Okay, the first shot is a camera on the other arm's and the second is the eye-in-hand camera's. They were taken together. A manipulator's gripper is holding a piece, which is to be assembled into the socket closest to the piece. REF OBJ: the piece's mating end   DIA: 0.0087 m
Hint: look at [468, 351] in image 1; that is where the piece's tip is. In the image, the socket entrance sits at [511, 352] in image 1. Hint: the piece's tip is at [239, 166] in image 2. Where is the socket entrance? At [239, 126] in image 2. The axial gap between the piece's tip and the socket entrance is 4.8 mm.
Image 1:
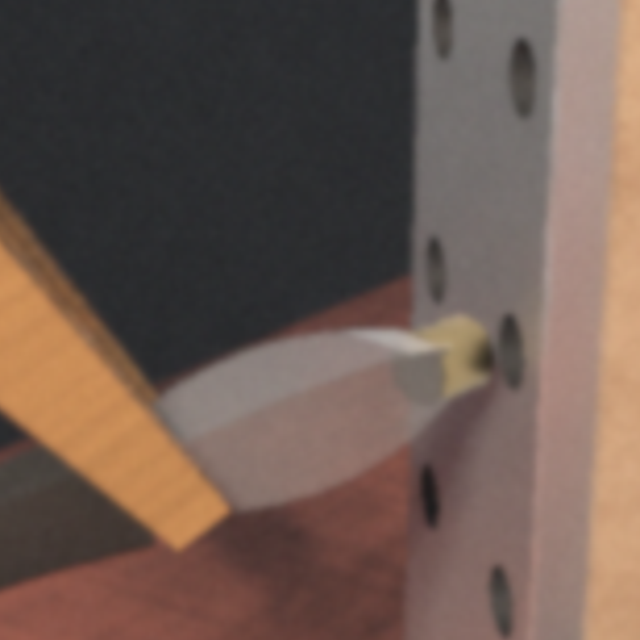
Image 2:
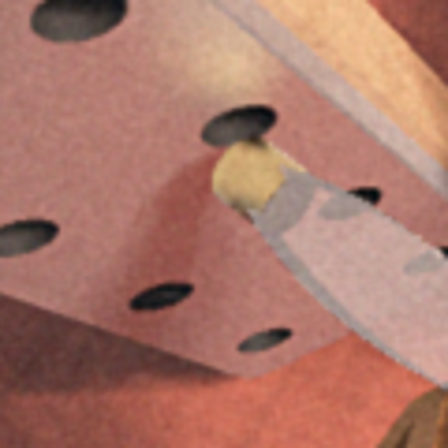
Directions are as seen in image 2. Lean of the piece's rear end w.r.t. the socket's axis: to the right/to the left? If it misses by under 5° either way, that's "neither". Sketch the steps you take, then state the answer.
Tip at [239, 166]
30 mm back along its center line: [427, 312]
If it were straight, that would be at [316, 404]
The difference has a component of 132.4 px to the right
At about 9.39 px/mm, that's 132.4 / 9.39 = 14.1 mm
Its rear end leans asin(14.1 / 30) = 28° that way, so its tip points to the left
Answer: Right
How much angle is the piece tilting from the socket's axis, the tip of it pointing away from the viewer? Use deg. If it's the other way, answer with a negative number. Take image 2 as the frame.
11
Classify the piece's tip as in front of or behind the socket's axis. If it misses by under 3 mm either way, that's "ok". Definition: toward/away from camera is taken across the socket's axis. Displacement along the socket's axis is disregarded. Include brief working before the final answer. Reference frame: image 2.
Image 2: tip at [239, 166], socket at [239, 126]
Image 1: tip at [468, 351], socket at [511, 352]
Let g be the gap along the axis, d the offset away from image 2's camera, and s the offset to the right in image 2
s ≈ -1.5 mm
In image 2 it looks 4.4 mm out along the axis: 0.88 g + 0.47 d = 4.4
In image 1 it looks -0.7 mm across the axis (down is positive): 0.74 d + 0.67 s = -0.7
Solving: g = 4.8 mm, d = 0.4 mm
Answer: ok
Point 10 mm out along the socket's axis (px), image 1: [428, 361]
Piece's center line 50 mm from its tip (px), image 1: [95, 492]
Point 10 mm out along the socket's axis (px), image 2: [263, 199]
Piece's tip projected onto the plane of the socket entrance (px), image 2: [228, 131]
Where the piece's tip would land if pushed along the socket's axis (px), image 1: [507, 346]
